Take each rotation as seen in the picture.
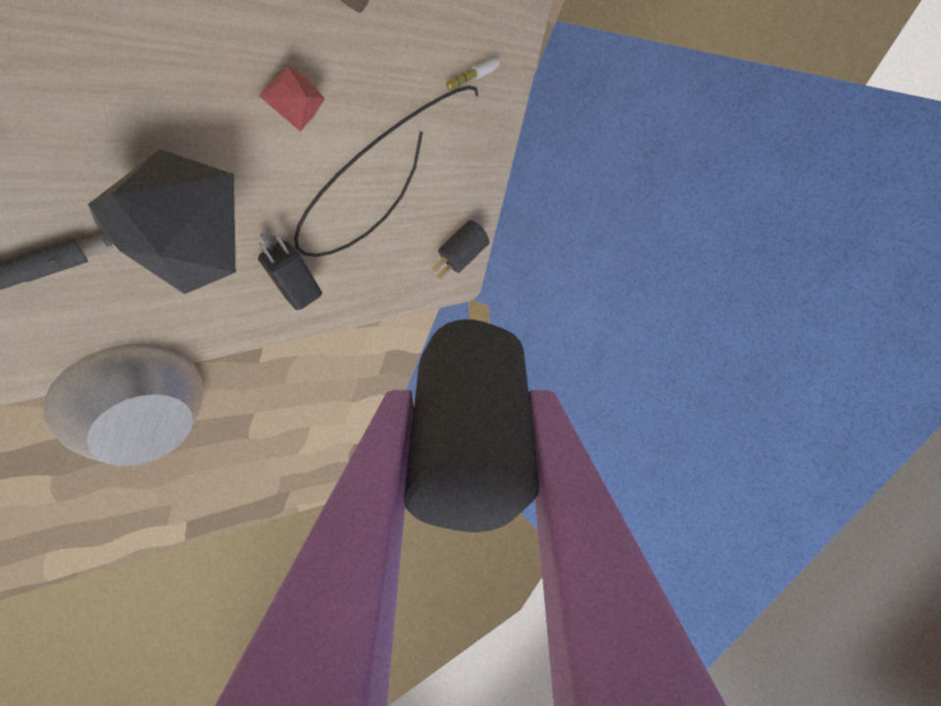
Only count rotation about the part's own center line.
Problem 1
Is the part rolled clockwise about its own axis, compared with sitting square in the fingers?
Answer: Yes
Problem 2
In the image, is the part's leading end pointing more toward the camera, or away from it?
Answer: Away
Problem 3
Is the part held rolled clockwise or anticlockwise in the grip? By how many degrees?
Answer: 25 degrees clockwise
